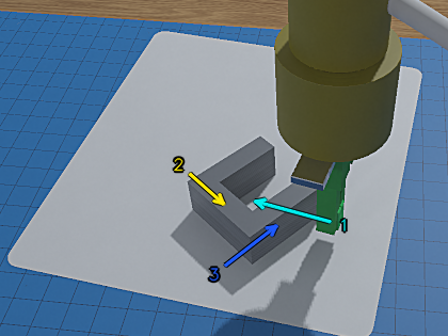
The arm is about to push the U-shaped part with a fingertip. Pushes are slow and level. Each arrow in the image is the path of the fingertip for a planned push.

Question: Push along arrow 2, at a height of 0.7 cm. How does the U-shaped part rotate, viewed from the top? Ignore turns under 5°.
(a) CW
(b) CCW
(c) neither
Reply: b
